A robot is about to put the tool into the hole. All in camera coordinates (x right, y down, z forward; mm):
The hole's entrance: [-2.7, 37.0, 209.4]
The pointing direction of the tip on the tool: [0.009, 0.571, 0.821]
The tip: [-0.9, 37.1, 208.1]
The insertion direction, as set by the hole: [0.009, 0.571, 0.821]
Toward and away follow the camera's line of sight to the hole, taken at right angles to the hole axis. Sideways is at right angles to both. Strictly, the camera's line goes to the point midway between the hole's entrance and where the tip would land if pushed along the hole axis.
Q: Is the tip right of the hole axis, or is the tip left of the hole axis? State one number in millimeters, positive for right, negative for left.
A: +1.8
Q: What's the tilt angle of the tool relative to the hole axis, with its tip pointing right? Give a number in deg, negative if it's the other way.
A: 0.0
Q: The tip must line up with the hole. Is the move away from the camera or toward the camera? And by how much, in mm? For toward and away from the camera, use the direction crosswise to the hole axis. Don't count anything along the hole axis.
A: Away, 0.9 mm
